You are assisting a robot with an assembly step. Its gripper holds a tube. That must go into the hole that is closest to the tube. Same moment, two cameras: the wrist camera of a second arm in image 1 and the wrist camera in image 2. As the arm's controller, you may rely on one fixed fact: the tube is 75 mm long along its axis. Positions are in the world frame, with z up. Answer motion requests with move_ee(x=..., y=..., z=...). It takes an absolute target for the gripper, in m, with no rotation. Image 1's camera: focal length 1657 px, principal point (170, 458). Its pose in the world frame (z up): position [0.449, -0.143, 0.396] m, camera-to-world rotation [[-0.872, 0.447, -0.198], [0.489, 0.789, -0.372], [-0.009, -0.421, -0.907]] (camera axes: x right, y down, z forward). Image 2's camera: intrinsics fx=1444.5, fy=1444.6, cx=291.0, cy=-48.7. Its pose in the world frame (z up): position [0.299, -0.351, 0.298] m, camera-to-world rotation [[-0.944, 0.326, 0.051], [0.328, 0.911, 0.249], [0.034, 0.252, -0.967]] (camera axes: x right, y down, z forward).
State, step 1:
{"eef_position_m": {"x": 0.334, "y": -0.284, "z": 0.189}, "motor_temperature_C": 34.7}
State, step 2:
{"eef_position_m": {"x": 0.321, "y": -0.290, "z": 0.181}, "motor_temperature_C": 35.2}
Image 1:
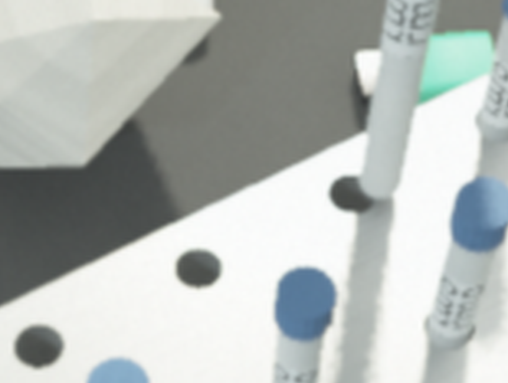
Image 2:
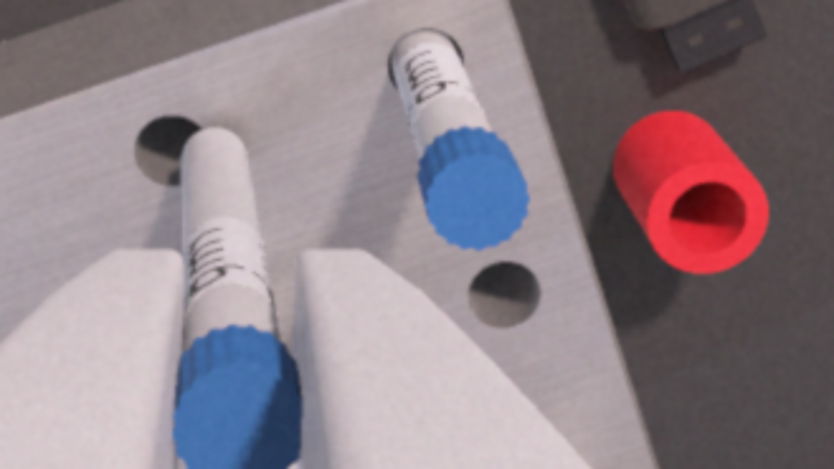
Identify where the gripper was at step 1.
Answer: {"x": 0.334, "y": -0.284, "z": 0.189}
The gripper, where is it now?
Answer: {"x": 0.321, "y": -0.290, "z": 0.181}
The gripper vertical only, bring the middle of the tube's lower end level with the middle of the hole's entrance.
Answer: move_ee(x=0.321, y=-0.290, z=0.179)
